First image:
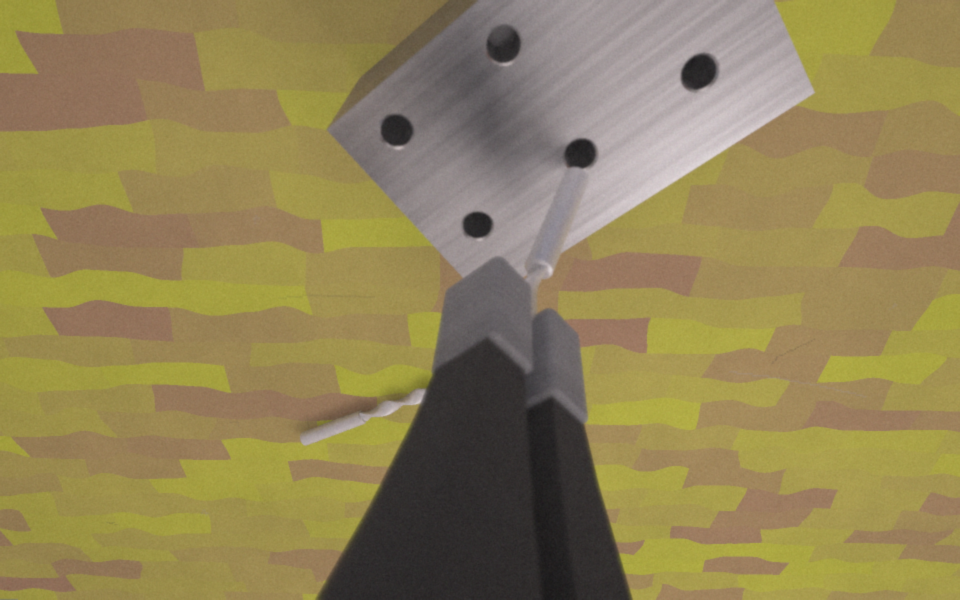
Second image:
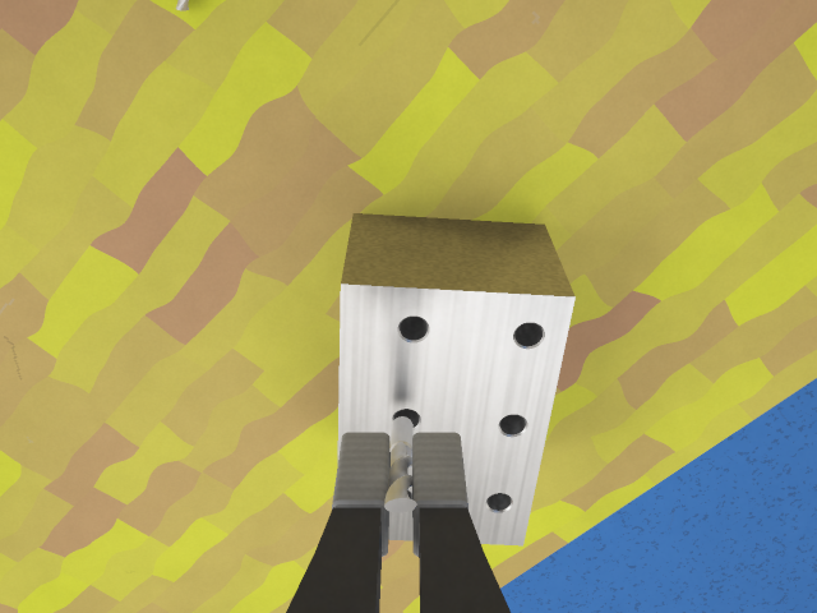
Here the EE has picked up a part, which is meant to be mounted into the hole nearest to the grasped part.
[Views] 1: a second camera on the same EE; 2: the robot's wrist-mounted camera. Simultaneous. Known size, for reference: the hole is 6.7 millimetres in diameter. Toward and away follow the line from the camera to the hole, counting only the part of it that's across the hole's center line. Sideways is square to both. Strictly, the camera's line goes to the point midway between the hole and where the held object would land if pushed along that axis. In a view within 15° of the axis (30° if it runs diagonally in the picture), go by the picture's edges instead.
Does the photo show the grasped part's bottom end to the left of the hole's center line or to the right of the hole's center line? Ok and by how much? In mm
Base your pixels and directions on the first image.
Left, 2.1 mm
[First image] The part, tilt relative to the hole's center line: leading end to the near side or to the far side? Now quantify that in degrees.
Near side, 9°
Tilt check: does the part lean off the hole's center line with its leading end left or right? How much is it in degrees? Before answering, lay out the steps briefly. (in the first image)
Leading end at (577, 176)
30 mm back along its center line: (533, 281)
If it were straight, that would be at (601, 246)
The difference has a component of 78.0 px left
At about 5.82 px/mm, that's 78.0 / 5.82 = 13.4 mm
Its tail end leans asin(13.4 / 30) = 27° that way, so its leading end points right
Answer: Right, 27°
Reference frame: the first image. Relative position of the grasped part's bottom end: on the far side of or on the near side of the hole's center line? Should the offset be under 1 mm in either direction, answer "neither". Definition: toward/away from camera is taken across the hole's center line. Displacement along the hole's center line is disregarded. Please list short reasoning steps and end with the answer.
The first image: leading end at (577, 176), hole at (580, 155)
The second image: leading end at (402, 426), hole at (406, 420)
Let g be the gap along the axis, d the offset away from the first image's camera, and s the offset to the right in the first image
s ≈ -2.1 mm
In the first image it looks 3.6 mm out along the axis: 0.38 g + 0.92 d + 0.02 s = 3.6
In the second image it looks 1.5 mm out along the axis: 0.63 g - 0.23 d + 0.74 s = 1.5
Solving: g = 5.5 mm, d = 1.7 mm
Answer: Far side
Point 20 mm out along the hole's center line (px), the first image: (595, 194)
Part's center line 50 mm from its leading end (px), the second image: (401, 485)
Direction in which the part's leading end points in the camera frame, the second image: [0.00, -0.04, 1.00]
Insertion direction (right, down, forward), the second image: [0.00, -0.50, 0.87]
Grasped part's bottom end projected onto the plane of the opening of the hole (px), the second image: (402, 412)
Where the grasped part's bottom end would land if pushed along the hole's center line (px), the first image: (573, 166)
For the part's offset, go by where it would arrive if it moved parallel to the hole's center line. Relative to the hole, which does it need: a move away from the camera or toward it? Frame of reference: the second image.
away
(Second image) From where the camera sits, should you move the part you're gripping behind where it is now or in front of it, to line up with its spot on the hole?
Behind
